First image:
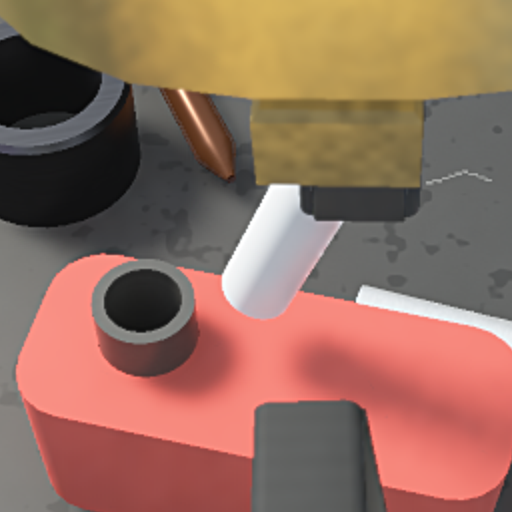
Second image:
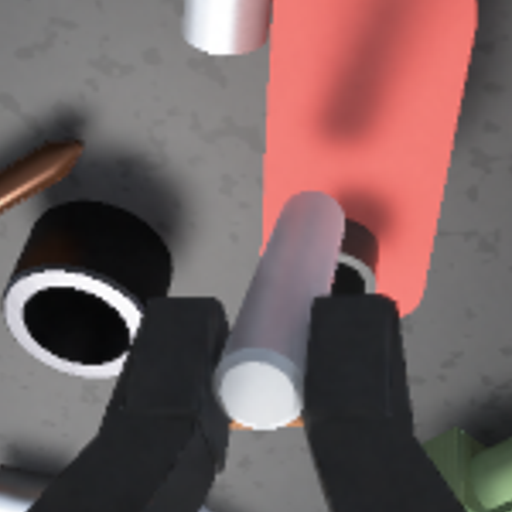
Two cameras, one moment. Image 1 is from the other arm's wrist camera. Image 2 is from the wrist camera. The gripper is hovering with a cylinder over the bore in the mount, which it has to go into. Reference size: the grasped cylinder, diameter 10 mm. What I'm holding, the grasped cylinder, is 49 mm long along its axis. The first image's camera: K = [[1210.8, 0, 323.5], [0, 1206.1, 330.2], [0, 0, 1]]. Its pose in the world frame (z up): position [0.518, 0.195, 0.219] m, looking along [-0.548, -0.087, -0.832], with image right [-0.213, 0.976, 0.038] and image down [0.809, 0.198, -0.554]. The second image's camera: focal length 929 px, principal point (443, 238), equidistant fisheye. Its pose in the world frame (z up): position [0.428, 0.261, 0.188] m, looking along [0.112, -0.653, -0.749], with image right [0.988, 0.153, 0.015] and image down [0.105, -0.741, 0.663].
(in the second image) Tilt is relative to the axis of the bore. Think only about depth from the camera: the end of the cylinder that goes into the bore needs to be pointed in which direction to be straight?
Toward the camera
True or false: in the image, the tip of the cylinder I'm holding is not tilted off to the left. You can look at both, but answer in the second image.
True
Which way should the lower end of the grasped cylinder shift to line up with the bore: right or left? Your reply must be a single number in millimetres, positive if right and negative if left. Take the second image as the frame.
4.3
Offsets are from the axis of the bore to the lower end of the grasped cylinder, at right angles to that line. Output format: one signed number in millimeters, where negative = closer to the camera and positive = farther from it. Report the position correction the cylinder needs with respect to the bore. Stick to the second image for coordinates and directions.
14.7
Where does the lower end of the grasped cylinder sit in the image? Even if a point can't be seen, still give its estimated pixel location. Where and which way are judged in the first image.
(254, 292)
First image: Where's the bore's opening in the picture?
(143, 300)
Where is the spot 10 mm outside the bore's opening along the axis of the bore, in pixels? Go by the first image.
(136, 256)
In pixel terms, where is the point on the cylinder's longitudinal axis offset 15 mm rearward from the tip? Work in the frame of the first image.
(291, 230)
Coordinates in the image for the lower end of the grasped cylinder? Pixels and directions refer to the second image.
(312, 219)
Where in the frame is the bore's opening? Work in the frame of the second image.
(332, 285)
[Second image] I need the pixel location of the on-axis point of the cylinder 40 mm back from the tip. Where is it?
(271, 351)
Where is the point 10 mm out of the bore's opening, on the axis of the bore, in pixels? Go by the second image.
(328, 330)
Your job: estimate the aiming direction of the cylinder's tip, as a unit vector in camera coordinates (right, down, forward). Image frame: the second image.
[-0.01, -0.39, 0.92]
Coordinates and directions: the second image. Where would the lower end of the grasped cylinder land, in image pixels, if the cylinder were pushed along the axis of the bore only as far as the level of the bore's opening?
(313, 213)
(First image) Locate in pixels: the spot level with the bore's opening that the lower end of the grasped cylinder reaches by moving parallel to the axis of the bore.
(254, 298)
